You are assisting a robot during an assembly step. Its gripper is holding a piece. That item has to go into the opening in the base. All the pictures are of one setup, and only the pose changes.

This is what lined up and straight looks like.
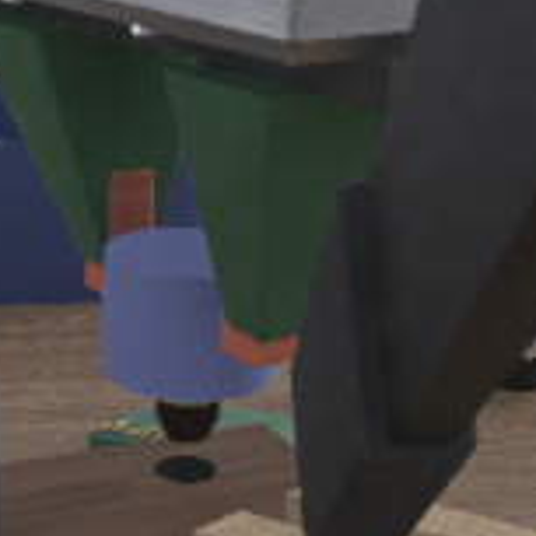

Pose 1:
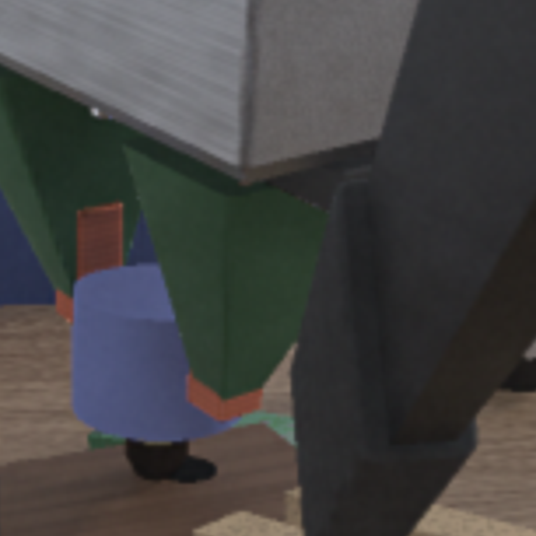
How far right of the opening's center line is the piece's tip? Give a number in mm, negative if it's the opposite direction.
-5.0

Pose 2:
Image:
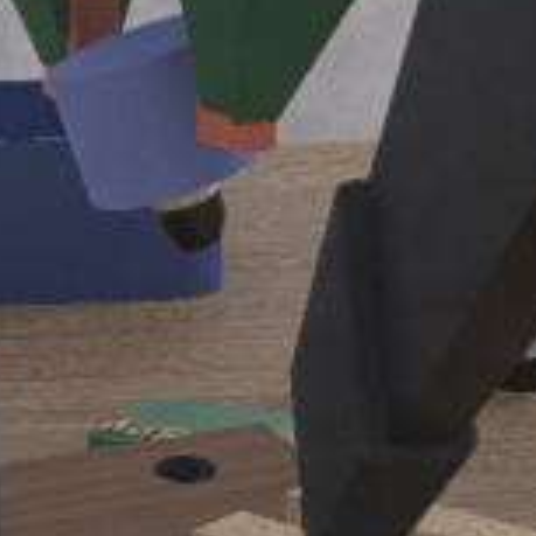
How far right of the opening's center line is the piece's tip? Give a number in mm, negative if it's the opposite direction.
1.1

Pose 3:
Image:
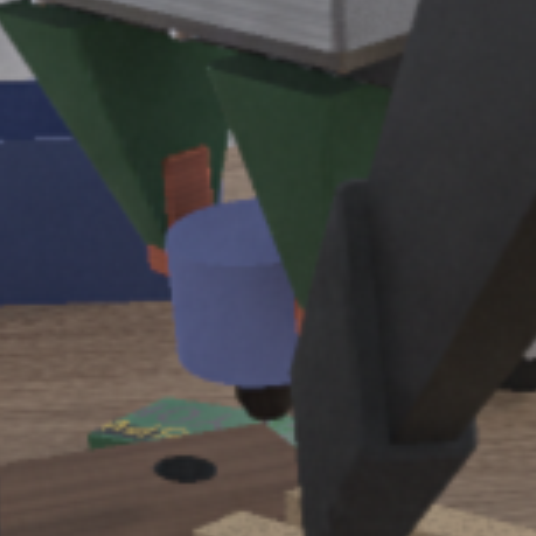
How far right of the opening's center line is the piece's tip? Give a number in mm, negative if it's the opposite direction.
13.6

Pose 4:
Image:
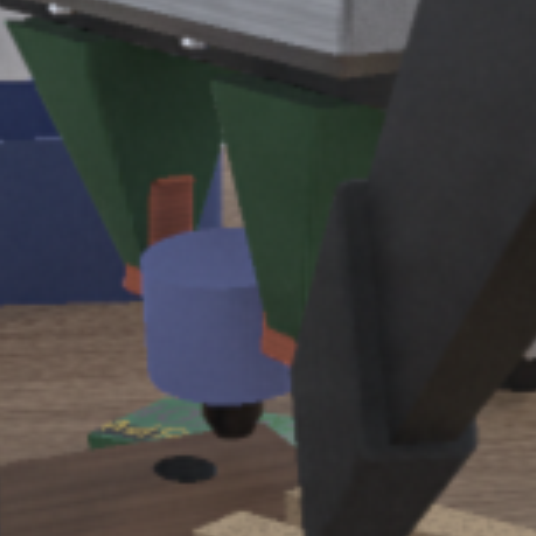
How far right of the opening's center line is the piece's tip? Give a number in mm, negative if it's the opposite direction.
8.0

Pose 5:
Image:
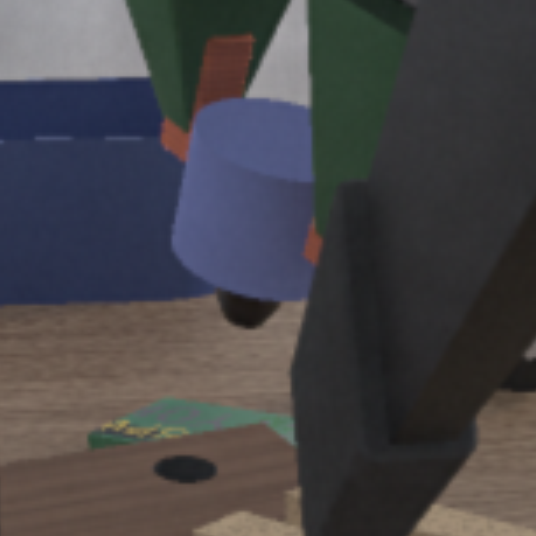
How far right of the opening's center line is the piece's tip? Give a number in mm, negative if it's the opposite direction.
8.7

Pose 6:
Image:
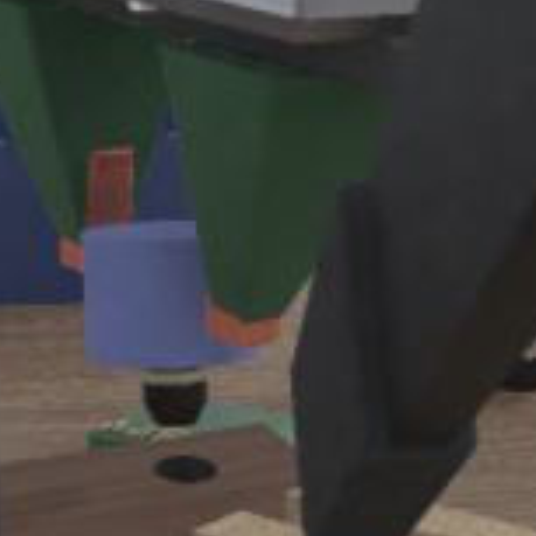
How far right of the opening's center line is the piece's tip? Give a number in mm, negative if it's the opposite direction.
-1.8

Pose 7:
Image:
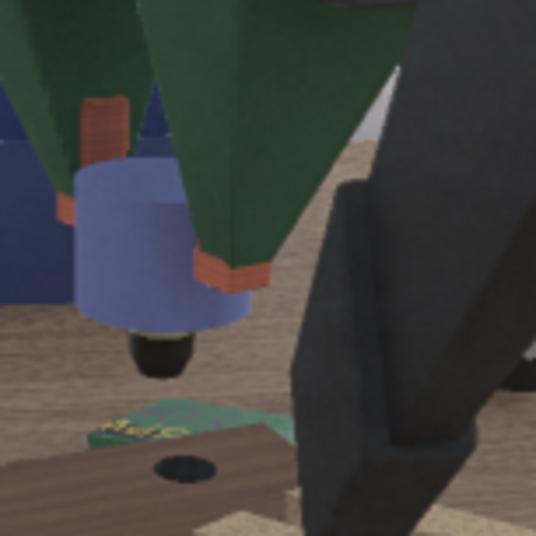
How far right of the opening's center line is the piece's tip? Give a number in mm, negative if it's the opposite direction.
-4.6
